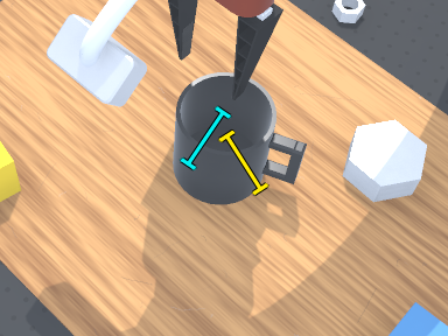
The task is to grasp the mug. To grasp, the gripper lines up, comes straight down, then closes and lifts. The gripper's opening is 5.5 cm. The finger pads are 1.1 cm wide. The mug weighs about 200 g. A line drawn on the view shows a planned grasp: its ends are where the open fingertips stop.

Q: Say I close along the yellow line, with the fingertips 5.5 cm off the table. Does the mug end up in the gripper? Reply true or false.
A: true
